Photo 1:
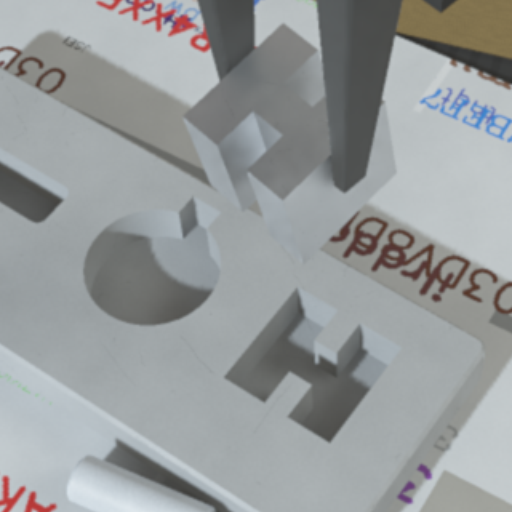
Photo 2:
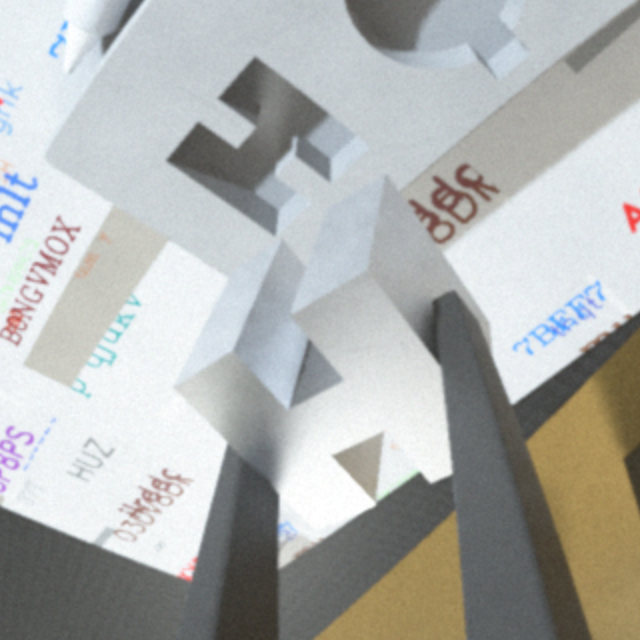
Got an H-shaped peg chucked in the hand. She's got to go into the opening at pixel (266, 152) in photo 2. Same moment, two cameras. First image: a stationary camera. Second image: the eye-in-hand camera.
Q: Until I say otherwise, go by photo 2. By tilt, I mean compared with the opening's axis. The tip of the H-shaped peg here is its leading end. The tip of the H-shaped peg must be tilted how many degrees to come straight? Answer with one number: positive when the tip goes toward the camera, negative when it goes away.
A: +6.9°
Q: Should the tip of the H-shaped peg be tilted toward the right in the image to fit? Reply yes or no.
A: no
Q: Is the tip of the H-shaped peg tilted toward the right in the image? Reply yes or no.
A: yes
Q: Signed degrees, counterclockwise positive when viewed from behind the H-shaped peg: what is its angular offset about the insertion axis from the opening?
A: -10.5
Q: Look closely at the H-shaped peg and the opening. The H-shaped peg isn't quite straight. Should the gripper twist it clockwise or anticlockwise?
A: anticlockwise
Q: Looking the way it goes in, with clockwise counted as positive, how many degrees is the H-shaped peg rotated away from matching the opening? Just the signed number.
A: +10.5
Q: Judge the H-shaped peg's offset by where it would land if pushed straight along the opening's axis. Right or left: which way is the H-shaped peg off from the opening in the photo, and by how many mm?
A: Right, 23.5 mm
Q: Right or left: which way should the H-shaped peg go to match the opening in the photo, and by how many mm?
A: Left, 23.5 mm
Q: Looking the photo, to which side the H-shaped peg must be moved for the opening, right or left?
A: Left
